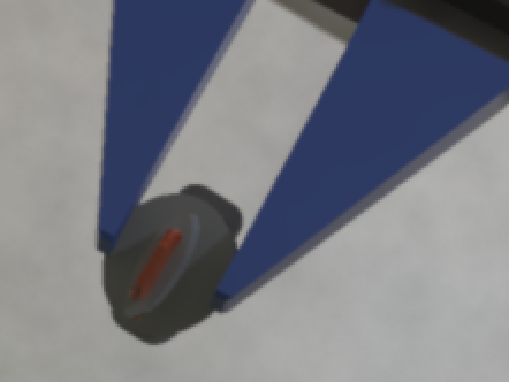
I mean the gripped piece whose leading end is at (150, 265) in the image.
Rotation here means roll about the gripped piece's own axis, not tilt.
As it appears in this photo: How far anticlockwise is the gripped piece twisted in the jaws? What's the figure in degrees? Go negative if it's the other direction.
-4
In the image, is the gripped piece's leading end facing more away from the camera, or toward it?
Toward
